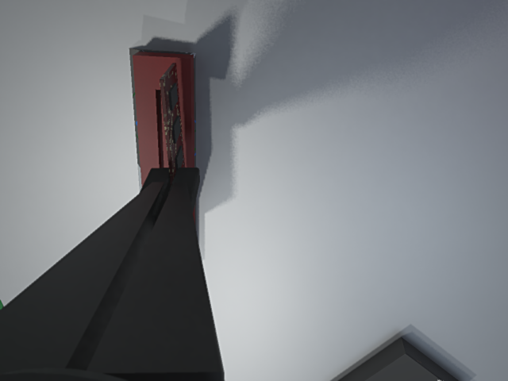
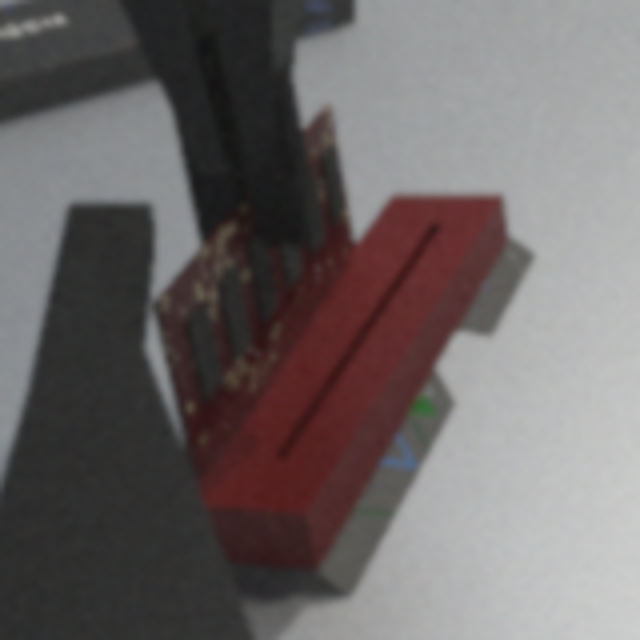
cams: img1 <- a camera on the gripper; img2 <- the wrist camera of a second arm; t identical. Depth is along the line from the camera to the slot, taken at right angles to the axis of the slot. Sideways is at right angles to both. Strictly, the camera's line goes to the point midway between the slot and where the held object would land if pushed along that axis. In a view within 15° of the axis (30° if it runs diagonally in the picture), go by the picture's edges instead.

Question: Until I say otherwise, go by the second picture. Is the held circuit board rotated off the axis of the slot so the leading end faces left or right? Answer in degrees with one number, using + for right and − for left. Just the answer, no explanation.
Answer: -1
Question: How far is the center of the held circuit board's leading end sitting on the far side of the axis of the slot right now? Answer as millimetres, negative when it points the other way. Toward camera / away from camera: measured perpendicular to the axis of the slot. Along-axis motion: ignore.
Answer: -7.4
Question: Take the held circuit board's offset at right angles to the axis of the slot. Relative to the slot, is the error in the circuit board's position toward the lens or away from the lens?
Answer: Toward the lens
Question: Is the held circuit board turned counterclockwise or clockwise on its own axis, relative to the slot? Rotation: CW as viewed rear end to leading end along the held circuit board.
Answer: Counterclockwise
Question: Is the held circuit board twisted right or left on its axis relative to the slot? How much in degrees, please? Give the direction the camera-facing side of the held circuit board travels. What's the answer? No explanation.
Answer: Right, 3°
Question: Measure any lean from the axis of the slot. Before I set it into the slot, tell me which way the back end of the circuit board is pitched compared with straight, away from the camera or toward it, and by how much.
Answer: Away from the camera by 2°
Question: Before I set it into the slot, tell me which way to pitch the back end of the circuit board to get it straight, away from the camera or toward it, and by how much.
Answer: Toward the camera by 2°
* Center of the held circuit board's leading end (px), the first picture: x=182, y=156
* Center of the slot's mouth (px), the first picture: x=162, y=178
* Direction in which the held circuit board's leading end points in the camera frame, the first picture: [-0.01, -0.47, 0.88]
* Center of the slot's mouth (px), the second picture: x=366, y=328
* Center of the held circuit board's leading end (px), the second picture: x=283, y=347
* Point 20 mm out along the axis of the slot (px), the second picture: x=349, y=232
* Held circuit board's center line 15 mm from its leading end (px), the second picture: x=269, y=273
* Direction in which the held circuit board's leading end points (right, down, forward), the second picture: [0.18, 0.90, 0.40]
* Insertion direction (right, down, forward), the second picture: [0.18, 0.88, 0.43]
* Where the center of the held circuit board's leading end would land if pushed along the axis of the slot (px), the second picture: x=286, y=362
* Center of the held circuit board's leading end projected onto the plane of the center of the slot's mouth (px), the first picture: x=183, y=154
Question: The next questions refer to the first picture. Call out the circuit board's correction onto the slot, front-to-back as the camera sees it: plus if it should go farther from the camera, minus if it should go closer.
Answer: +16.7 mm
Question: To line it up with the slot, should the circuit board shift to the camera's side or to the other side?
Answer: the other side
